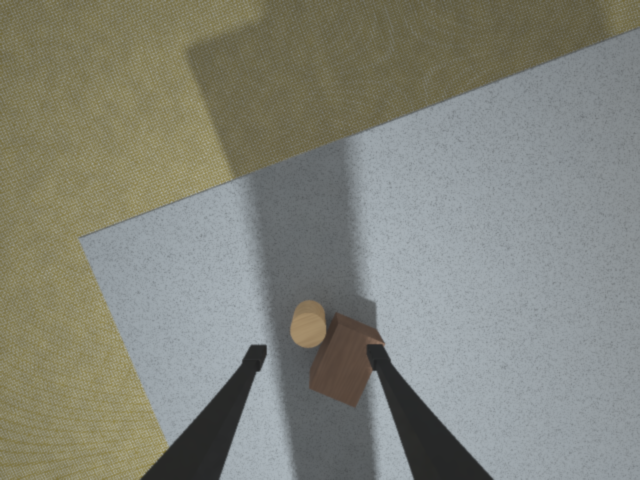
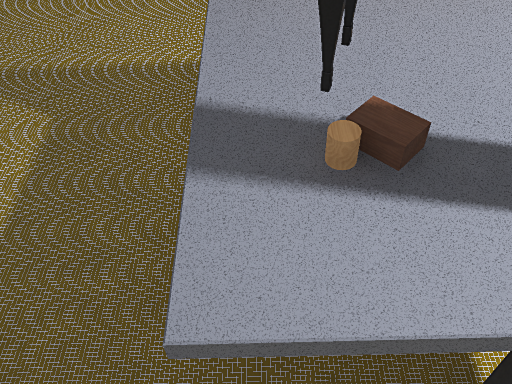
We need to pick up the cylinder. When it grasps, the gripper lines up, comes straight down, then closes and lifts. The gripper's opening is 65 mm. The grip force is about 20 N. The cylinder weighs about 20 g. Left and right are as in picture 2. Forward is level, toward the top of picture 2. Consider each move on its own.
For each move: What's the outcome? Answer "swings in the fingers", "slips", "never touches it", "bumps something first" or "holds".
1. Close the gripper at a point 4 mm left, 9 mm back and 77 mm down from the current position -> slips
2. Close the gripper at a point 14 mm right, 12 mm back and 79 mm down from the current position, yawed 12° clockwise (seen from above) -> bumps something first
